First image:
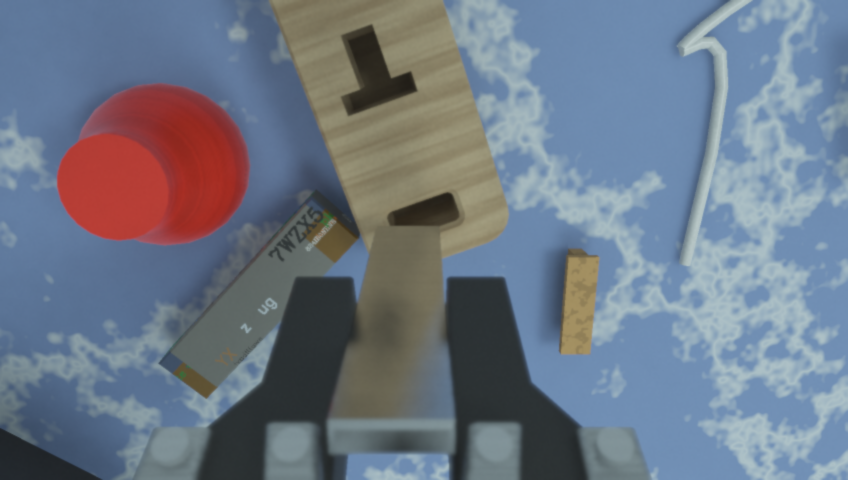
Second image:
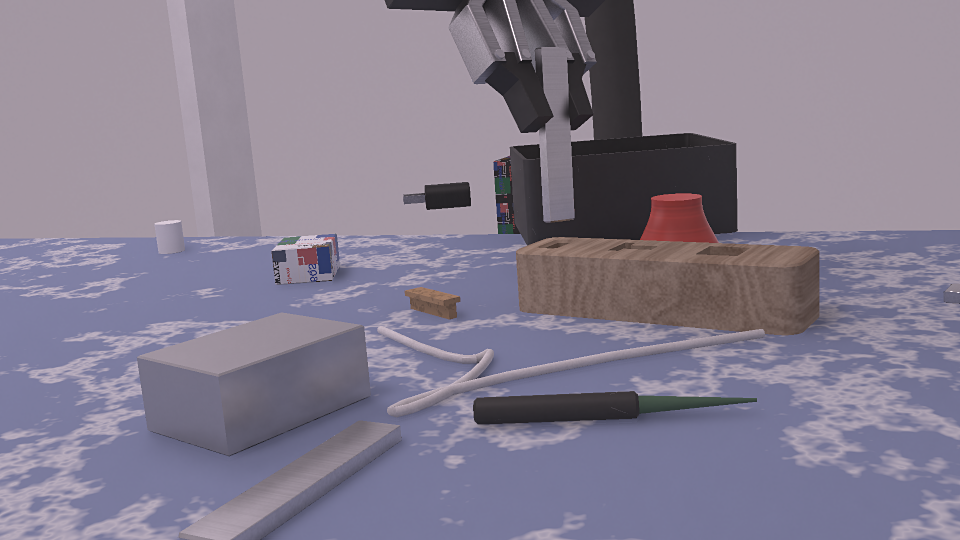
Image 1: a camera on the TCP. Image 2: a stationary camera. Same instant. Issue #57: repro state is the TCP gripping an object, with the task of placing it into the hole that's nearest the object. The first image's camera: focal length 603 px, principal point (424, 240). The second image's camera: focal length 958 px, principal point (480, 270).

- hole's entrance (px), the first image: (423, 217)
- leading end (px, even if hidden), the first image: (407, 234)
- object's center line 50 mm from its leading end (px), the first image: (400, 329)
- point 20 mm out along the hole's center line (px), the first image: (428, 238)
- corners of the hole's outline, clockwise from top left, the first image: (385, 214), (452, 191), (461, 219), (395, 243)
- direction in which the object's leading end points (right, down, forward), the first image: [0.00, -0.32, 0.95]
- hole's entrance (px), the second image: (556, 243)
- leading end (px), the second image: (559, 221)
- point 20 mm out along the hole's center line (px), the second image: (554, 200)
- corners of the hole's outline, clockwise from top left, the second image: (539, 247), (558, 239), (573, 240), (554, 247)
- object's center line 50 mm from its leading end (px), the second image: (553, 112)
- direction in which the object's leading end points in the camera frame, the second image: [0.06, 0.99, 0.13]
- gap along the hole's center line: 0.0098 m
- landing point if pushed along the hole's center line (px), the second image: (560, 241)
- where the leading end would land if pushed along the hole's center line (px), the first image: (406, 225)
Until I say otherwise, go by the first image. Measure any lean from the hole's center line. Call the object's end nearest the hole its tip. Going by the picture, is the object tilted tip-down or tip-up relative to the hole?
tip-up
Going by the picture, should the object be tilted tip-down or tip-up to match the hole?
tip-down
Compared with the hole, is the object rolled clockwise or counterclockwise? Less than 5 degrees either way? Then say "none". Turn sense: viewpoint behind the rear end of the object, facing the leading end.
clockwise
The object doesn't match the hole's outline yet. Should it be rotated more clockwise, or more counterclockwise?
It should be rotated more counterclockwise.
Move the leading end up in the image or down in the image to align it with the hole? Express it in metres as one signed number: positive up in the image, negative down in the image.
+0.0020
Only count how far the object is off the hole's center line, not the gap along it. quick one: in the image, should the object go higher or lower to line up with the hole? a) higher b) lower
a
